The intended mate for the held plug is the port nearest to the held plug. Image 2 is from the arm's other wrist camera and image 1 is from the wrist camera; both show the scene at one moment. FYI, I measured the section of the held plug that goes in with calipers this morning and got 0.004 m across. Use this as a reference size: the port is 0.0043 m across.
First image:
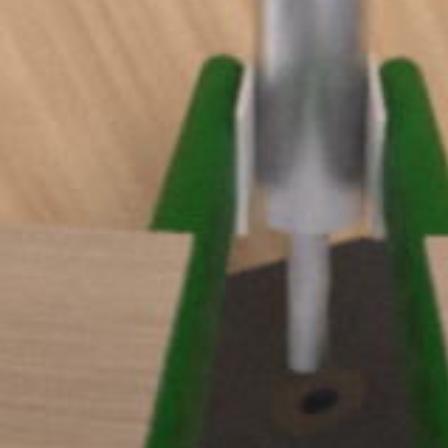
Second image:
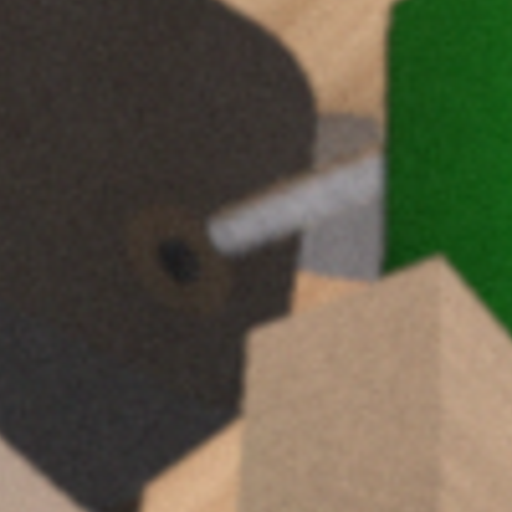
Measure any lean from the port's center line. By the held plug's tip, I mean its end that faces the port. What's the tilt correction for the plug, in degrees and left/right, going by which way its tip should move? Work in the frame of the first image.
21° right
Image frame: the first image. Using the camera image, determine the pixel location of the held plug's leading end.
(307, 366)
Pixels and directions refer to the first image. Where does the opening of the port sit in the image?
(319, 400)
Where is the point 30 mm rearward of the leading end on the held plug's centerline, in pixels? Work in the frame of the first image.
(311, 92)
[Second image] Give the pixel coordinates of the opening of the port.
(179, 260)
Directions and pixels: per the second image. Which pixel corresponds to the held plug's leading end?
(217, 236)
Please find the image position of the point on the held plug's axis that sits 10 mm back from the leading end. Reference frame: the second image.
(324, 191)
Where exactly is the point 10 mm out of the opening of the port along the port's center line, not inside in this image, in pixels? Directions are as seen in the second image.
(250, 200)
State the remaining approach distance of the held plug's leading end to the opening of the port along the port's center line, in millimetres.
5 mm
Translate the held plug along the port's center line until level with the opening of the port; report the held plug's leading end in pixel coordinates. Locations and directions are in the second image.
(182, 265)
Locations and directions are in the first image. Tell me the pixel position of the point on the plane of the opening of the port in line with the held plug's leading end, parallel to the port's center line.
(323, 400)
